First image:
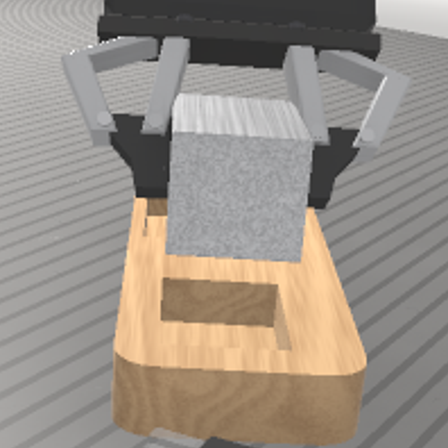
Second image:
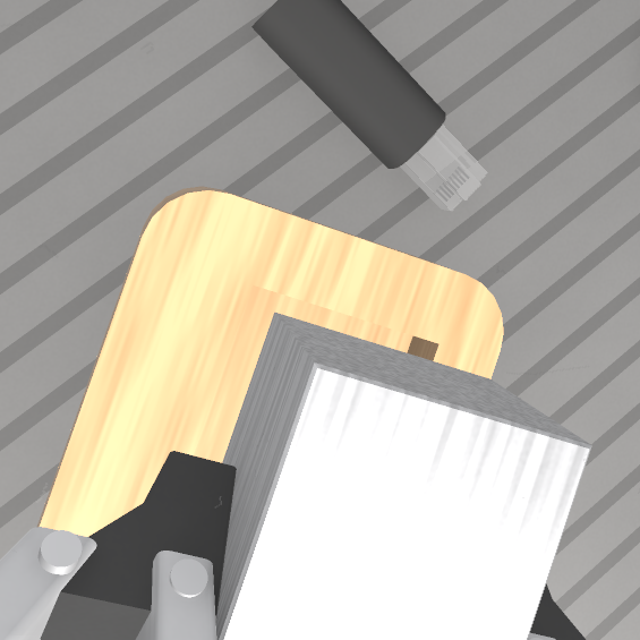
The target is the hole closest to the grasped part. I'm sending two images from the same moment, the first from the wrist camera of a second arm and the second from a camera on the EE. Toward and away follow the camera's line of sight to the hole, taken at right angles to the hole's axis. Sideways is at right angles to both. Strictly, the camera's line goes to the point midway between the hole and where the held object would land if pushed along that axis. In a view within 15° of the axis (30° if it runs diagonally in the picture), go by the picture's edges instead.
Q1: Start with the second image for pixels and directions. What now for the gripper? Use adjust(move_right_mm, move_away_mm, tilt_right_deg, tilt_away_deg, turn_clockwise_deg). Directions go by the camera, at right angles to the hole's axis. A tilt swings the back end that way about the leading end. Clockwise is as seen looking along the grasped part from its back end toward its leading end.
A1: adjust(-0.1, 0.1, 0, 0, 0)

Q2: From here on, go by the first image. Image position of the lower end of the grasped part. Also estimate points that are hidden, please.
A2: (229, 229)

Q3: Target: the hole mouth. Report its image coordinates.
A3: (222, 311)

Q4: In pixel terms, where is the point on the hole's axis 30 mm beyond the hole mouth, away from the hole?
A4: (230, 220)

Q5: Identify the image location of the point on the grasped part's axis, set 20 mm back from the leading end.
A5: (234, 165)

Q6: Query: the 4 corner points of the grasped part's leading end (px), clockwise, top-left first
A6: (169, 200), (283, 207), (299, 262), (166, 254)

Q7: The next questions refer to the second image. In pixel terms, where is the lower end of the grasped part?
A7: (334, 495)

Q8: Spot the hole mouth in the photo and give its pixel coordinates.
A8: (304, 442)

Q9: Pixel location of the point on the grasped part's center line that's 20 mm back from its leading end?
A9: (363, 550)

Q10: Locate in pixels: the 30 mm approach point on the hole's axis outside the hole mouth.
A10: (337, 504)

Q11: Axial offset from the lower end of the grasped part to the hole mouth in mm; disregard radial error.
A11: 27 mm

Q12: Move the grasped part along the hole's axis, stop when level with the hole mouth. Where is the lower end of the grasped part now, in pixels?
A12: (305, 442)

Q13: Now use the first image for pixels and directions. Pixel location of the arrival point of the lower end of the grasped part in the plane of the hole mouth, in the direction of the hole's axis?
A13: (223, 311)

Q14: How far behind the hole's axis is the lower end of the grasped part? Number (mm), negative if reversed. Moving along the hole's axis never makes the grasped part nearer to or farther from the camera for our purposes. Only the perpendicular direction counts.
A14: 0

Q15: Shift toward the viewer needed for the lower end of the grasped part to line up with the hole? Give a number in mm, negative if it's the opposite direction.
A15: 0
